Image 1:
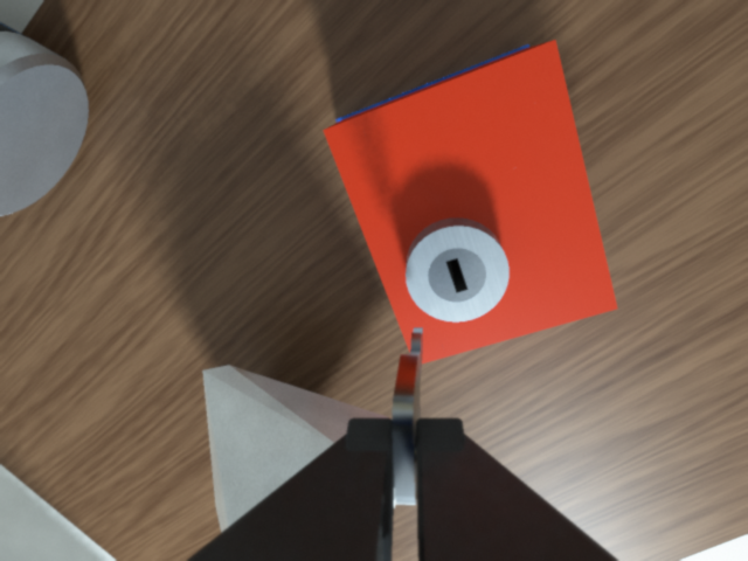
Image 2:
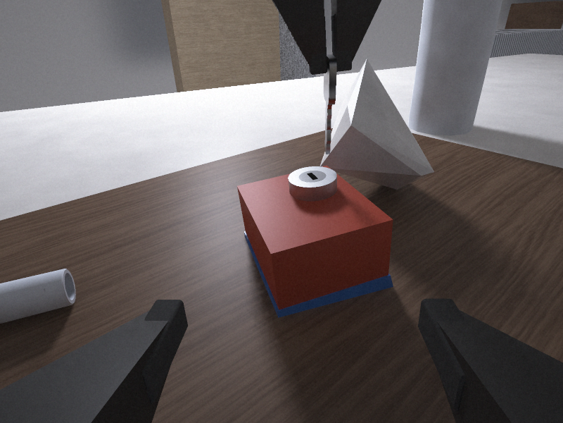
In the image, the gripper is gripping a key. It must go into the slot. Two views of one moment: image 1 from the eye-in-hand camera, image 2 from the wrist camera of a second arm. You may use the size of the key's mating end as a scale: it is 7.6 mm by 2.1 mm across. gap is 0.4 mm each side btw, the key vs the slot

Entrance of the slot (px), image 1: [456, 275]
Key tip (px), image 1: [418, 331]
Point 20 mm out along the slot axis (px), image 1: [464, 311]
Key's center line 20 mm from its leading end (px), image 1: [413, 375]
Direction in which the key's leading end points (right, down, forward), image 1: [0.13, -0.34, 0.93]
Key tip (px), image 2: [327, 153]
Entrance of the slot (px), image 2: [312, 176]
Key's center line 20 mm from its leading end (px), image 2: [328, 114]
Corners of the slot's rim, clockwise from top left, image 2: [306, 173], [311, 172], [318, 178], [312, 180]
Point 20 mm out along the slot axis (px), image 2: [310, 137]
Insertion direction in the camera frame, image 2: [0.10, 0.86, 0.50]
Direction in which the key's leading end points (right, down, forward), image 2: [0.05, 0.85, 0.52]
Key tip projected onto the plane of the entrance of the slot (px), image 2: [328, 165]
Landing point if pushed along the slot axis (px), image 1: [418, 319]
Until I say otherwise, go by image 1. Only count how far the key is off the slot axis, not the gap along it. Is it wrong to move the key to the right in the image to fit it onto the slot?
No
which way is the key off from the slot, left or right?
left
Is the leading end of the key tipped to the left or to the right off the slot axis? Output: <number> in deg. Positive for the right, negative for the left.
3
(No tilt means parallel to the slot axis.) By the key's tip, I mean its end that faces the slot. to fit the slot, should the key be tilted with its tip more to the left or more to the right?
left
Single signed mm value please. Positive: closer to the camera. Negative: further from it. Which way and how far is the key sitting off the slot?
-10.5
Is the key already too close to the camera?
No
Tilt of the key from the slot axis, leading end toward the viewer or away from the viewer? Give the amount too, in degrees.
1° away
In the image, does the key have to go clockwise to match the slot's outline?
No.
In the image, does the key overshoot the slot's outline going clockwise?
Yes.
